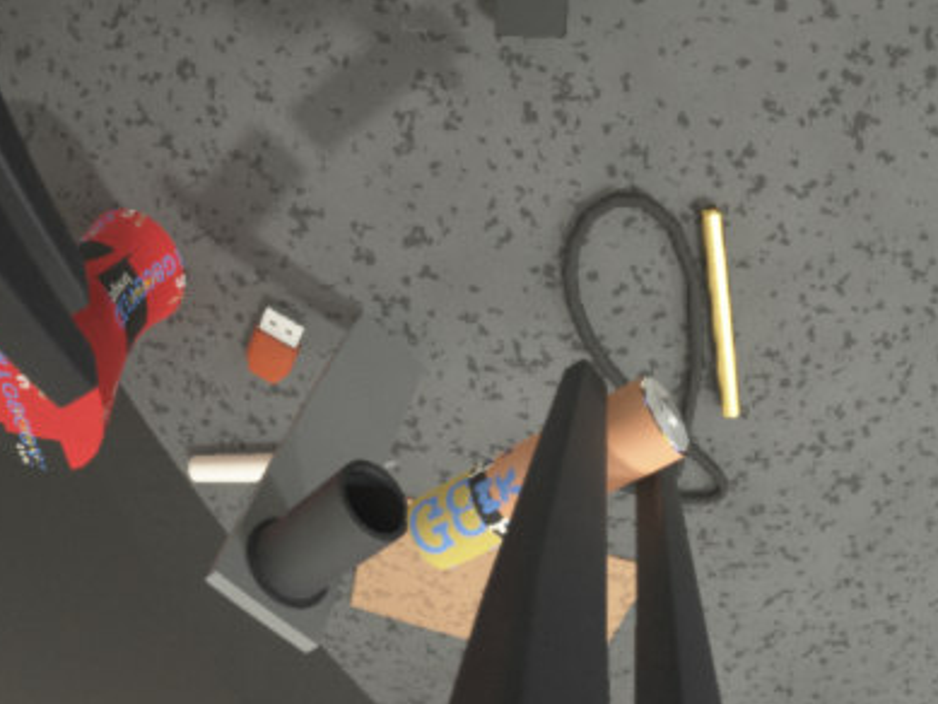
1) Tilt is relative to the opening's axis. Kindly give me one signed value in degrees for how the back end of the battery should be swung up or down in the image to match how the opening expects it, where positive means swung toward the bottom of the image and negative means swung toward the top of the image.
-5°
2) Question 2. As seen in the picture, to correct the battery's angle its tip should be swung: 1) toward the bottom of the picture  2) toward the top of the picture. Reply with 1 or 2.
1
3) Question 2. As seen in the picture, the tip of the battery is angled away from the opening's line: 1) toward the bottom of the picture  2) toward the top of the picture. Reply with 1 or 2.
2
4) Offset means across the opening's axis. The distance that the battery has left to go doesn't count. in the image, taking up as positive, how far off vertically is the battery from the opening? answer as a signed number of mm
-11.4 mm
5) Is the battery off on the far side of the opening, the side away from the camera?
No
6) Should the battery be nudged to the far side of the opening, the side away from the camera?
Yes
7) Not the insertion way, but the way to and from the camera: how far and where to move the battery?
3.9 mm farther from the camera
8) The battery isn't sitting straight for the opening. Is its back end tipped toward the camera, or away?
Away
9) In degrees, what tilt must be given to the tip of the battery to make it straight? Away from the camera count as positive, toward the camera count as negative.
+3°
